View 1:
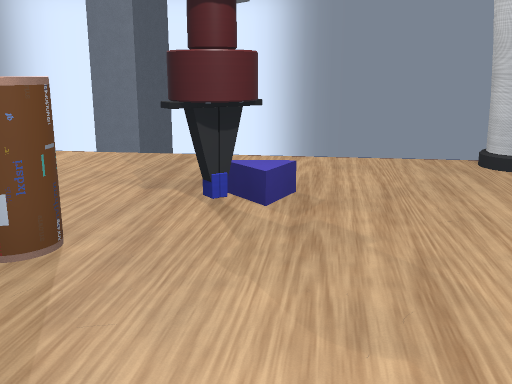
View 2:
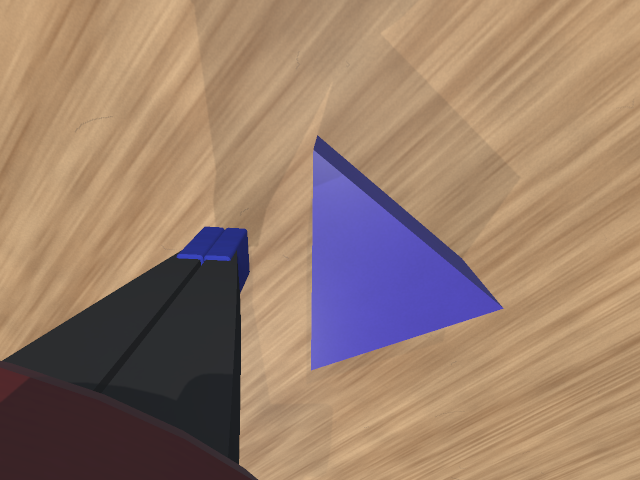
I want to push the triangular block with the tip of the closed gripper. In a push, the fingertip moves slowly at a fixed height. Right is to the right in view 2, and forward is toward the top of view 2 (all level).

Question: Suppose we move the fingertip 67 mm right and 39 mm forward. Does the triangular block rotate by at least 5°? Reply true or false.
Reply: true

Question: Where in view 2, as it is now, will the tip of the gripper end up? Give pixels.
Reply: [407, 151]

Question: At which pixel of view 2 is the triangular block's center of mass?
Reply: [370, 262]

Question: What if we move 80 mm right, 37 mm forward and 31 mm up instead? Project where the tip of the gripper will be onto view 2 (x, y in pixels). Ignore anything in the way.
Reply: [488, 177]
